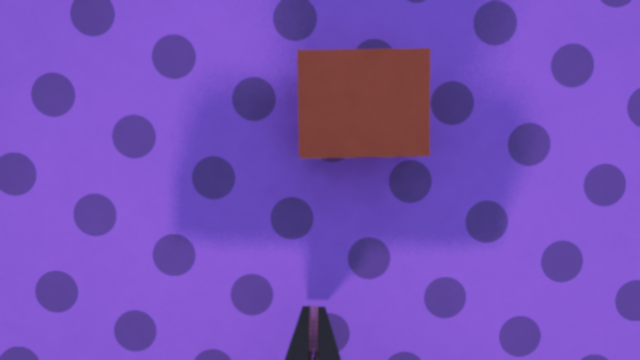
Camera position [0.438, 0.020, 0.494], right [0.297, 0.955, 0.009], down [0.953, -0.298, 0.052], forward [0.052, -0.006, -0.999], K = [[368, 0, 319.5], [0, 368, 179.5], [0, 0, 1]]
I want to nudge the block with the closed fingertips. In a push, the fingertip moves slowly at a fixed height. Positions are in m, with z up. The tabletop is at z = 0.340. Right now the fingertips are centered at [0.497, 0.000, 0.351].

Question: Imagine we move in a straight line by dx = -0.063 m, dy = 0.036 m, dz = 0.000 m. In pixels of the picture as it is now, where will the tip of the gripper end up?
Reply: [353, 139]

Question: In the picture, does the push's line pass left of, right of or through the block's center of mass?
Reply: Through it

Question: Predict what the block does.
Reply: It slides along with almost no turn.

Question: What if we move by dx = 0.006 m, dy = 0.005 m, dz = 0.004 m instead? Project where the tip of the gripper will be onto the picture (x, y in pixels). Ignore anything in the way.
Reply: [330, 333]

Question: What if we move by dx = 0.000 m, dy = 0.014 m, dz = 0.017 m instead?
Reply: [352, 326]
